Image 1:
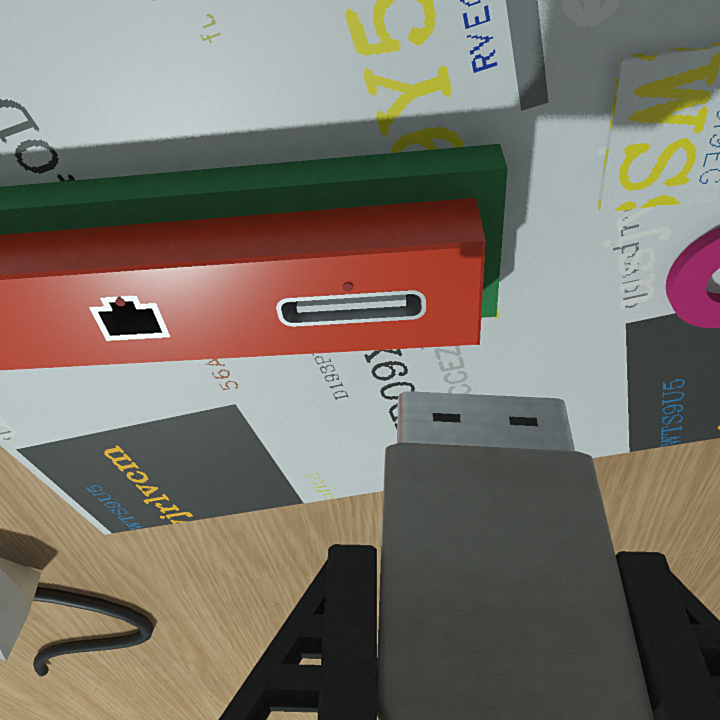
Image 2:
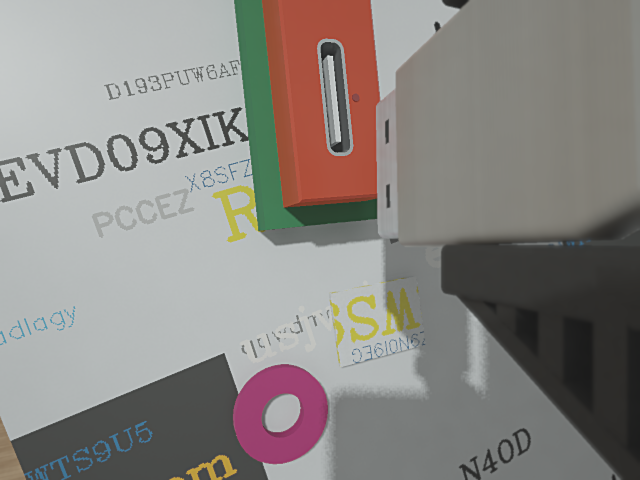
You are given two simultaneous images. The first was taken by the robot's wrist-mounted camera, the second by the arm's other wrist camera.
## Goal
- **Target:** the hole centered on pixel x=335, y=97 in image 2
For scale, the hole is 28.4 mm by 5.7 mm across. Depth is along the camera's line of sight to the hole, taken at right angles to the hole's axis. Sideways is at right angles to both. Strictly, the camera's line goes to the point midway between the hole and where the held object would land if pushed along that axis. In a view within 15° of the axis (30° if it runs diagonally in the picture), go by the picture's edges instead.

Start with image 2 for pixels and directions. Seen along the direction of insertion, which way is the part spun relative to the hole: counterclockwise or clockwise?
It's spun clockwise.
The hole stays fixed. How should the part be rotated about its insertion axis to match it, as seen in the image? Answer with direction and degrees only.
counterclockwise 6.0 degrees
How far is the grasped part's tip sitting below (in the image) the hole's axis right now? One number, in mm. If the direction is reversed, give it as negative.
20
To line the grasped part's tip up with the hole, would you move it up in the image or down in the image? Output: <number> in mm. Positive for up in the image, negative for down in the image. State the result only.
20
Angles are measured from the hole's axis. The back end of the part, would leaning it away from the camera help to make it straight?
Yes
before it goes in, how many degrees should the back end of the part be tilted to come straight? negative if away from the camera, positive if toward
-2.2°
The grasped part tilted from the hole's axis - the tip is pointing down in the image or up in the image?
down
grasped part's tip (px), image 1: (480, 403)
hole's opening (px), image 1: (350, 308)
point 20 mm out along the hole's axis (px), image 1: (346, 380)
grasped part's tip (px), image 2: (387, 170)
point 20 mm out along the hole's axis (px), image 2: (369, 67)
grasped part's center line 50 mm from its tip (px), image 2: (626, 60)
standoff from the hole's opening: 26 mm
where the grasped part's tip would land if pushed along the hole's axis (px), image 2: (339, 186)
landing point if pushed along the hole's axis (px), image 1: (465, 306)
